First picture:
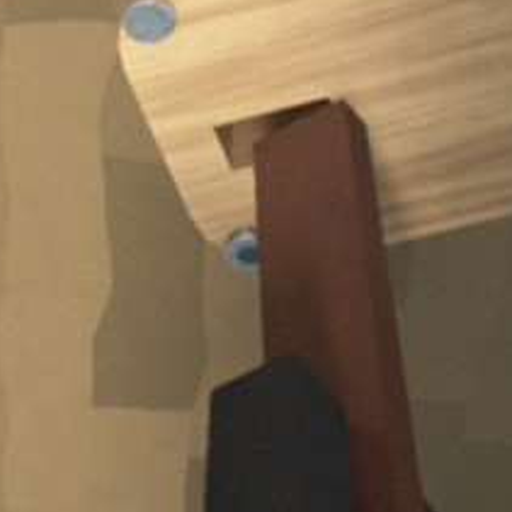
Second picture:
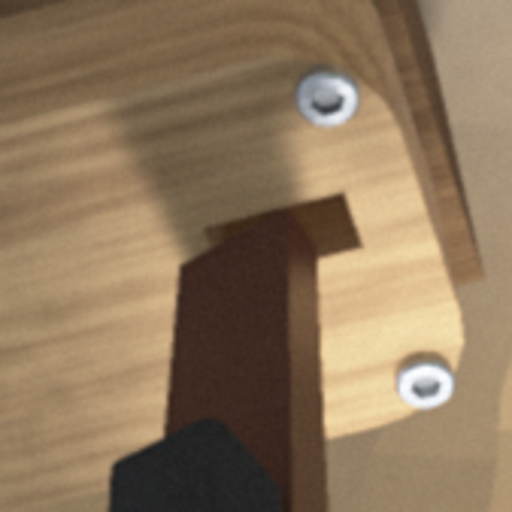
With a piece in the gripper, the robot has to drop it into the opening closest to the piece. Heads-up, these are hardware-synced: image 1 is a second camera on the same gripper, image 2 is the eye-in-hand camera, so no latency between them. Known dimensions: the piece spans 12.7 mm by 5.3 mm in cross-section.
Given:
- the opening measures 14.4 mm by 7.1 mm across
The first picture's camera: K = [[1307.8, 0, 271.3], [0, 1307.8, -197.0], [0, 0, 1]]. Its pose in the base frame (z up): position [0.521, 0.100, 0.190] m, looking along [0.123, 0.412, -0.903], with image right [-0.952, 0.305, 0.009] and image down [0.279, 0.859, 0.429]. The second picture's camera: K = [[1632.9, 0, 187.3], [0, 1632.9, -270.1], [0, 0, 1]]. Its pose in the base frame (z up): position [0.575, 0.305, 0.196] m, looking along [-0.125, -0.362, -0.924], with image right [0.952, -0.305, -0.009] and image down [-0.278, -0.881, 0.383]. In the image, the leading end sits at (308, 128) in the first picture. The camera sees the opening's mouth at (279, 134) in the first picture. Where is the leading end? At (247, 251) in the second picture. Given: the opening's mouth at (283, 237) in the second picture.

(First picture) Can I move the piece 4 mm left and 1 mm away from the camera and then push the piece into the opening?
No. Swing the piece's tail end 2° left and 6° towards the camera, pivoting on its leading end. Twist it 16° clockwise, as seen from its tail end. Then make that move, and slide it straight in.
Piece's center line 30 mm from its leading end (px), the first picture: (331, 350)
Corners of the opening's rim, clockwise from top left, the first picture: (212, 126), (328, 96), (345, 141), (231, 171)
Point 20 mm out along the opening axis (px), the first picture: (282, 258)
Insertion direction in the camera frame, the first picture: [-0.01, -0.43, 0.90]
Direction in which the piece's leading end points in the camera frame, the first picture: [-0.05, -0.53, 0.85]
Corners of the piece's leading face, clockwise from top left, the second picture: (192, 262), (284, 212), (304, 239), (211, 289)
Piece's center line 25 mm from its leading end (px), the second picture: (243, 424)
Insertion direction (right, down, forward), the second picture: [0.01, -0.38, 0.92]
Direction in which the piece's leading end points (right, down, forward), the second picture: [0.05, -0.28, 0.96]
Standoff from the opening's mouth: 1 mm
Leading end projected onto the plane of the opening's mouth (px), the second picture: (247, 247)
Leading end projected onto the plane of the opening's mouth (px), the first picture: (308, 125)
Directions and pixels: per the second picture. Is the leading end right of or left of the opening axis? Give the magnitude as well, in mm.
Left, 4 mm
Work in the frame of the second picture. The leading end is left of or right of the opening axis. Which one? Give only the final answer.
Left
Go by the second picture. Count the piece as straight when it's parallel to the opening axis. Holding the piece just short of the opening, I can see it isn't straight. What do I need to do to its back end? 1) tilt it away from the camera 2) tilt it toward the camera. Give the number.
1
